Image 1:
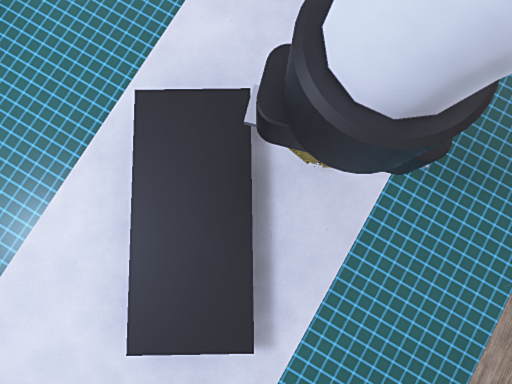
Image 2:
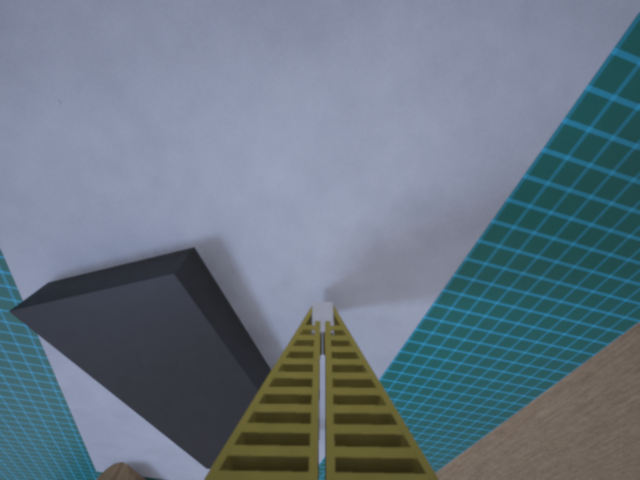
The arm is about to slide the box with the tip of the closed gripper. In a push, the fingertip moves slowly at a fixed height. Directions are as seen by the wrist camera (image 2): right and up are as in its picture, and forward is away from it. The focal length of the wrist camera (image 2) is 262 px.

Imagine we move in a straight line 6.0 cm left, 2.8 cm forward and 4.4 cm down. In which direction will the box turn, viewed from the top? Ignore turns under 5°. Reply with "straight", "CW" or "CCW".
straight

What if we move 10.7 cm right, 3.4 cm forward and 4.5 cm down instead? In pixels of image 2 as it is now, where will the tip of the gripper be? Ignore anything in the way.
(486, 367)
